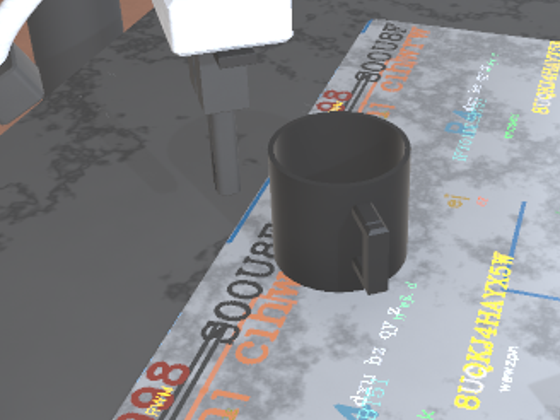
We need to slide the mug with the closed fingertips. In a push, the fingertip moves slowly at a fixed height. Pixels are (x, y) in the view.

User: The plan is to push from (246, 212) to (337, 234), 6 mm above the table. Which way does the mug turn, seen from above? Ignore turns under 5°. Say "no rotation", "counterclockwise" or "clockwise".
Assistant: clockwise

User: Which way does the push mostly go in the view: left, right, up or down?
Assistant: right
